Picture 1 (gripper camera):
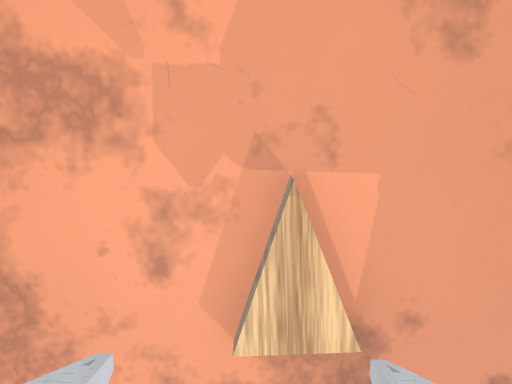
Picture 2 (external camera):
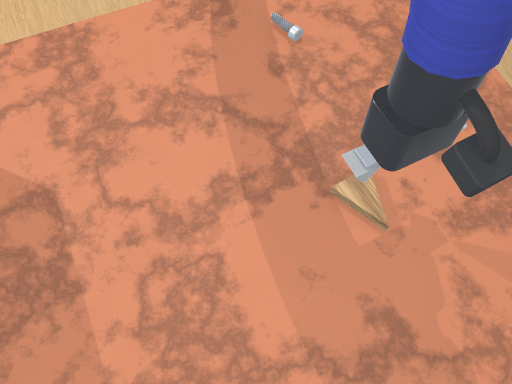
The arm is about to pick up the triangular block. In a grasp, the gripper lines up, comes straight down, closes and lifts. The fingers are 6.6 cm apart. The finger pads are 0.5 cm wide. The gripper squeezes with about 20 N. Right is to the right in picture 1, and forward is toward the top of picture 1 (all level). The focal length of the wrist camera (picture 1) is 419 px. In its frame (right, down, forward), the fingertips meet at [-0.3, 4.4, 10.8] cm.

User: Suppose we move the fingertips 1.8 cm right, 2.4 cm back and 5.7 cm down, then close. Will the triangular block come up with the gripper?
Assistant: Yes.

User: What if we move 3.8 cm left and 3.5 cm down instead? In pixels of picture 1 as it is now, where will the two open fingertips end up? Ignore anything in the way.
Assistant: [32, 300] and [228, 305]

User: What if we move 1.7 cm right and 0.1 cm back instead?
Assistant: [178, 365] and [433, 371]
